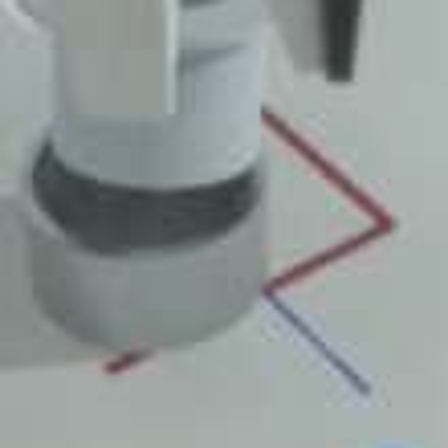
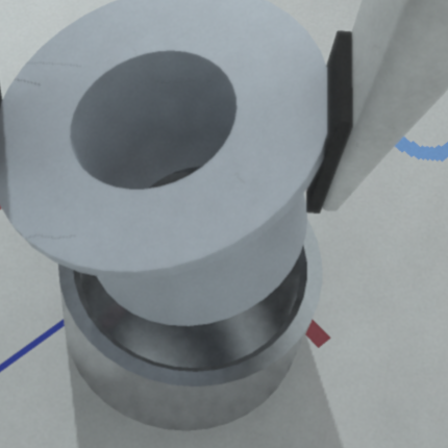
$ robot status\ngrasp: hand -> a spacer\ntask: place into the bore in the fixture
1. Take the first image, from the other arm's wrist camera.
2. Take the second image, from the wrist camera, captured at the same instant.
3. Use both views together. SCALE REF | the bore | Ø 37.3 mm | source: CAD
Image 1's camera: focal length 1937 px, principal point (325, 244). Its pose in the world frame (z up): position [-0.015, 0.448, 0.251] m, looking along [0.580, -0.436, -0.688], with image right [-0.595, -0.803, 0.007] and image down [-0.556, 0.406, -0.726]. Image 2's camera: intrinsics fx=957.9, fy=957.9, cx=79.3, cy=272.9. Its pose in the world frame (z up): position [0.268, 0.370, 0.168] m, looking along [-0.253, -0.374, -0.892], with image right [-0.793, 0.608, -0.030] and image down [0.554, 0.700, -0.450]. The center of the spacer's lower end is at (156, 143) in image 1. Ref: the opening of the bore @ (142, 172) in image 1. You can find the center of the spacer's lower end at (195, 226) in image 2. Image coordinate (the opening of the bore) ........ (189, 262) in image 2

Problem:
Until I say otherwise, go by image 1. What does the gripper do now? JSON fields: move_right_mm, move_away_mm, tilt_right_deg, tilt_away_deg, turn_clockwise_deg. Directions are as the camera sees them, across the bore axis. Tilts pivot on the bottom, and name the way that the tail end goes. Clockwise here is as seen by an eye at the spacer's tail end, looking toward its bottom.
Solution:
{"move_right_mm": -2.8, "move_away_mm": 0.9, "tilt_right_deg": -5, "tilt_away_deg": -16, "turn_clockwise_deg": 0}

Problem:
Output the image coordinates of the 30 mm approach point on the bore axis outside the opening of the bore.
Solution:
(132, 37)

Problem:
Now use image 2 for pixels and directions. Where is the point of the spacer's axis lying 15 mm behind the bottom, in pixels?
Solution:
(174, 175)

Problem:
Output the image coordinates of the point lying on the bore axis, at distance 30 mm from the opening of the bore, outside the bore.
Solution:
(204, 164)

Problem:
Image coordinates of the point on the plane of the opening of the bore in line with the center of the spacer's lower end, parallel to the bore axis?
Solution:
(191, 247)

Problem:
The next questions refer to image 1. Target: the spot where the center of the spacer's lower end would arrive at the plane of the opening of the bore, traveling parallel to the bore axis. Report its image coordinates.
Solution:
(158, 174)
